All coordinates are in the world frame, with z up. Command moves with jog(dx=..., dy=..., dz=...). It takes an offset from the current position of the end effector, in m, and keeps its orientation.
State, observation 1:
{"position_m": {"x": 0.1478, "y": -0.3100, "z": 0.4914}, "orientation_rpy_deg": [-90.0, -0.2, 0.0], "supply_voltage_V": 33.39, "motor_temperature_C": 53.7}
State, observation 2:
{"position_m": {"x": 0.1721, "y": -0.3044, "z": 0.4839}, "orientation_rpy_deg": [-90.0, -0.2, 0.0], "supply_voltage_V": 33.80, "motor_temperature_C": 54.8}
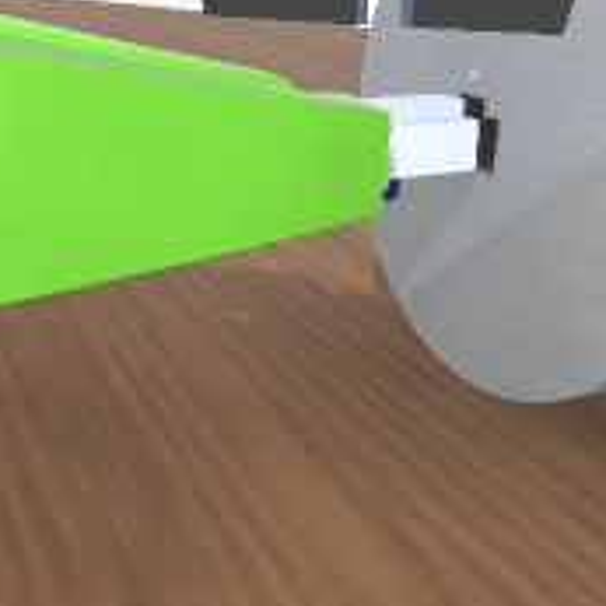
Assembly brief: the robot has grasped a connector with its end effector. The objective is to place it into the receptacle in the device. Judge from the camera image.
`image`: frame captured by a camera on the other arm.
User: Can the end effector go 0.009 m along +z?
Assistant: jog(dx=0.0000, dy=0.0000, dz=0.0090)
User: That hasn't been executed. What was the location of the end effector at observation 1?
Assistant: {"x": 0.1478, "y": -0.3100, "z": 0.4914}
